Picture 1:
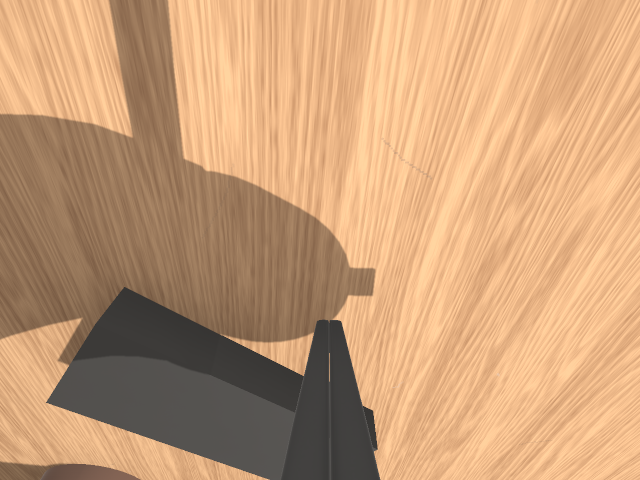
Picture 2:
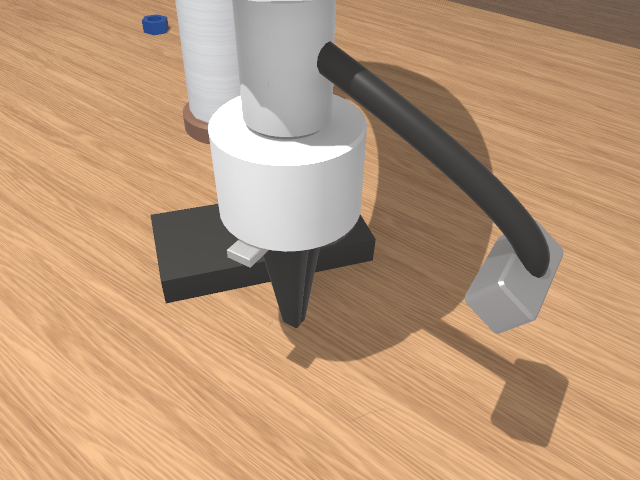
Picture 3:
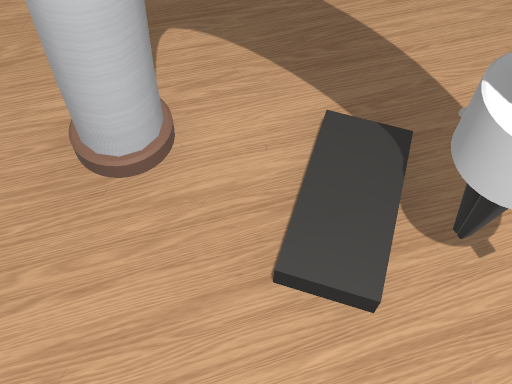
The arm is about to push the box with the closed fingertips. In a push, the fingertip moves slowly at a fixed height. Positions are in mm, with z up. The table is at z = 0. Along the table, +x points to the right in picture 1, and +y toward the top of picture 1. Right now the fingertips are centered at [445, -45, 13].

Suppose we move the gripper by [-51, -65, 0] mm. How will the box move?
It slides along with almost no turn.

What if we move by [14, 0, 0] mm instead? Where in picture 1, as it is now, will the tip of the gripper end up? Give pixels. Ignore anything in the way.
[359, 327]

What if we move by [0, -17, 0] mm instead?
[328, 351]

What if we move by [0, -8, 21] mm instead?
[328, 381]

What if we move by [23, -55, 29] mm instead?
[376, 455]
